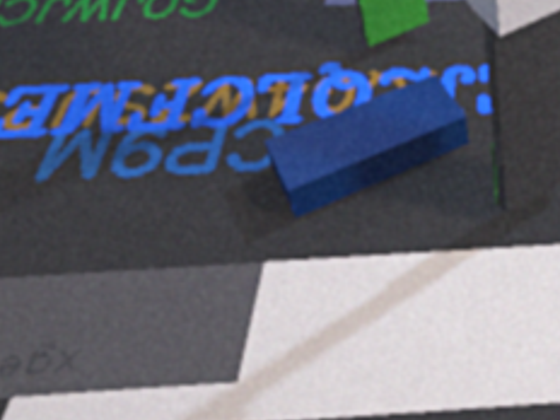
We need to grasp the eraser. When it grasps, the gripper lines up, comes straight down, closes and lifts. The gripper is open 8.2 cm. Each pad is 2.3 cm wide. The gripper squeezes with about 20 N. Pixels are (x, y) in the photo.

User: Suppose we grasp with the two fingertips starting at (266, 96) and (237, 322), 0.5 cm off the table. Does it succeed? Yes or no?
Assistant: No
